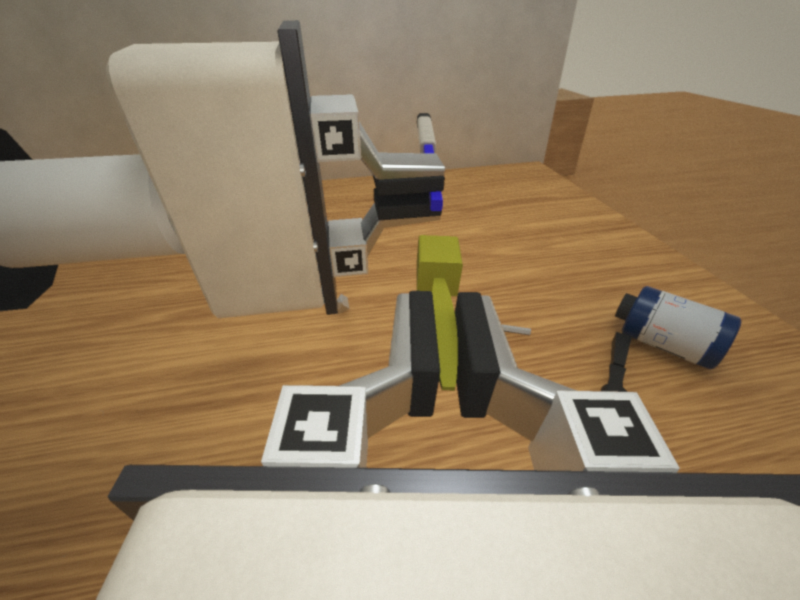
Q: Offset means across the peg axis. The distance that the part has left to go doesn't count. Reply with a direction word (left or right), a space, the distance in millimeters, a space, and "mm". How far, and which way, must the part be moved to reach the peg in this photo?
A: right 3 mm
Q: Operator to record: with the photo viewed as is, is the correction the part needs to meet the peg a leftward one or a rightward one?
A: Rightward
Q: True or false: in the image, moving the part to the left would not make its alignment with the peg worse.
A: False
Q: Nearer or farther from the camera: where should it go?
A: nearer
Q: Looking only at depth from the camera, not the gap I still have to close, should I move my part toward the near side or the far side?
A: Toward the near side.
